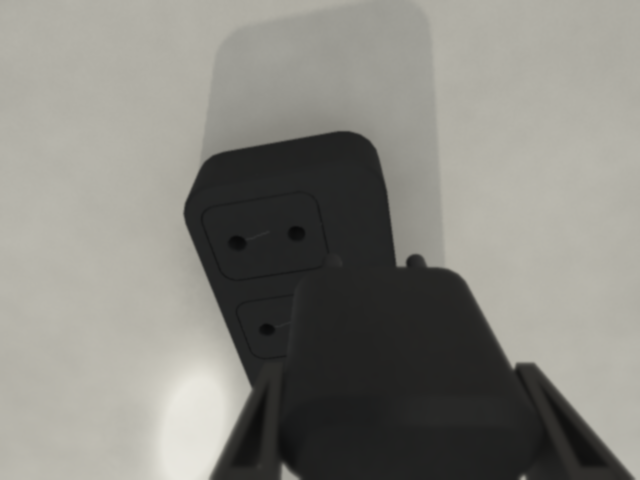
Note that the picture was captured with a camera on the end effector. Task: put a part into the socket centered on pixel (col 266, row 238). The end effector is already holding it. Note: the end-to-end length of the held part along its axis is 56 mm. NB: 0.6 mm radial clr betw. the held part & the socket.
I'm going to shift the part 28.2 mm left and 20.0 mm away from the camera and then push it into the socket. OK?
No. Swing the part's back end 11 deg away from the camera, pivoting on its leading end. Turn it 11 deg counterclockwise, as seen from its back end. Then make that move, and push it straight in.
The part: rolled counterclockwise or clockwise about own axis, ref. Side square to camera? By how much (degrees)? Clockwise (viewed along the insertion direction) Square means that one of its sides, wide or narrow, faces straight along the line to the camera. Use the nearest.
13 deg clockwise
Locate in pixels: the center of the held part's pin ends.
(373, 261)
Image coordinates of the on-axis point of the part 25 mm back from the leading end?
(385, 321)
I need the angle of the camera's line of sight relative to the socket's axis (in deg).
35
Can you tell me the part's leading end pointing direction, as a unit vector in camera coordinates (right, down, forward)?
[0.01, -0.40, 0.92]
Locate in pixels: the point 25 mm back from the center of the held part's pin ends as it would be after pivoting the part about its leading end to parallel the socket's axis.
(385, 341)
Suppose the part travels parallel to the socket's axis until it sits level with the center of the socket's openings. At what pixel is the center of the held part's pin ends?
(361, 183)
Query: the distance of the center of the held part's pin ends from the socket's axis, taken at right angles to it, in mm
34.6
